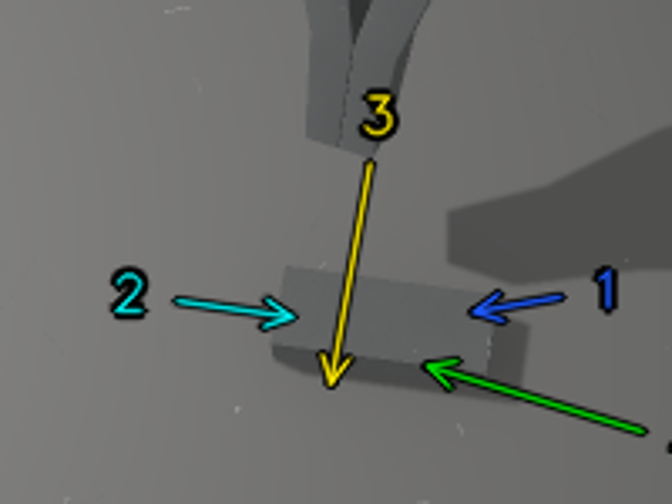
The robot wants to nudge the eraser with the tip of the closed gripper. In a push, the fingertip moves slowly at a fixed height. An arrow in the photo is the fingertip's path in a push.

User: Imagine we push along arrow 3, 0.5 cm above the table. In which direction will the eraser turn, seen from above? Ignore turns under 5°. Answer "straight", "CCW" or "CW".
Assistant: CCW
